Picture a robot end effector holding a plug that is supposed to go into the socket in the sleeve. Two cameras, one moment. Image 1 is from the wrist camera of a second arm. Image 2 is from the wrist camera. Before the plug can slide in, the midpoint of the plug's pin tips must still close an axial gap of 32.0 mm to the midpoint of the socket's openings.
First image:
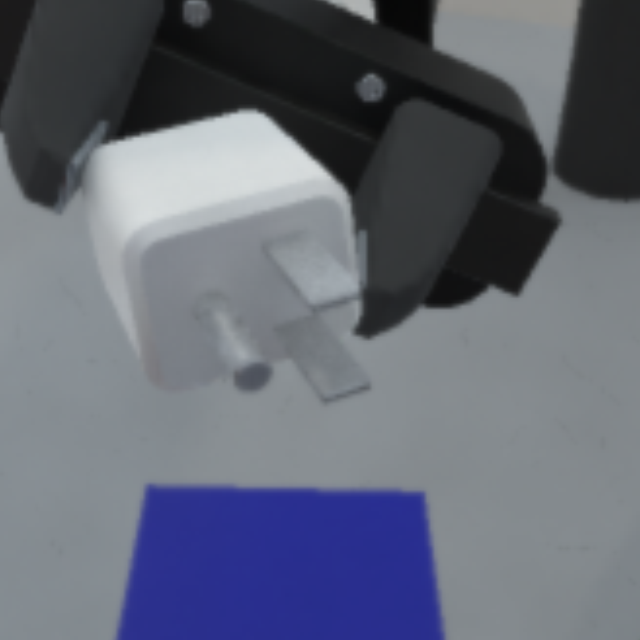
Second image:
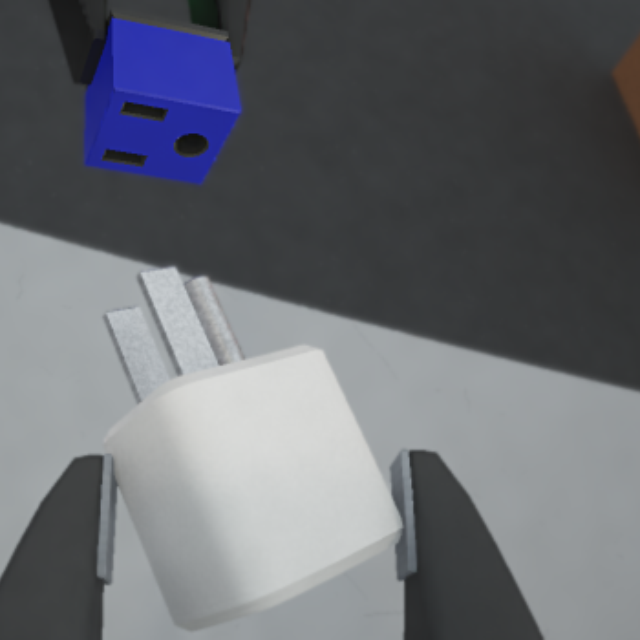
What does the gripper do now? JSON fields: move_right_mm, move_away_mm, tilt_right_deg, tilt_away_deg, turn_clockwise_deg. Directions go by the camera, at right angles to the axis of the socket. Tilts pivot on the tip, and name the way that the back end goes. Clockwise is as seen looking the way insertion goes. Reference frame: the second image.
{"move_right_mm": 1.2, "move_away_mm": 1.2, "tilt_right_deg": -18, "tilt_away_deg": -11, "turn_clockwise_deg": -8}
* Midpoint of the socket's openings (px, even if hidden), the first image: (283, 576)
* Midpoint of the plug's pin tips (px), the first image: (302, 361)
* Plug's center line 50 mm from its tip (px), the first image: (187, 201)
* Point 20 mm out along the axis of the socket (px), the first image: (287, 433)
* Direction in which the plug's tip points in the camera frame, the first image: [0.36, 0.38, -0.85]
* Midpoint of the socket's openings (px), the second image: (160, 140)
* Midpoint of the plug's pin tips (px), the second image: (164, 286)
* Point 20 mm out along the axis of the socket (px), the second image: (167, 228)
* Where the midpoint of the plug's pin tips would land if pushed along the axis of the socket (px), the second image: (154, 136)
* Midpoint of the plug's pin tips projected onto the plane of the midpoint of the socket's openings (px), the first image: (300, 570)
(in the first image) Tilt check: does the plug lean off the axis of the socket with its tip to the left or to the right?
Right
